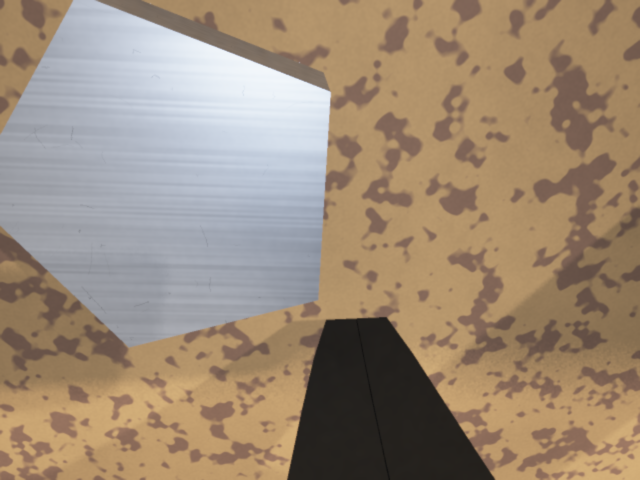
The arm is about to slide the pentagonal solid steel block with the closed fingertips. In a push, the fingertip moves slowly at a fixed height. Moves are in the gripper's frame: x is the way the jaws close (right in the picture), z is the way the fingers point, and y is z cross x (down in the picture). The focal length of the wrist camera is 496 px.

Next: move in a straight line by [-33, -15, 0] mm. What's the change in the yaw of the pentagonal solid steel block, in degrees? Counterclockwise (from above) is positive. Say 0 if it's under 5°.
-14
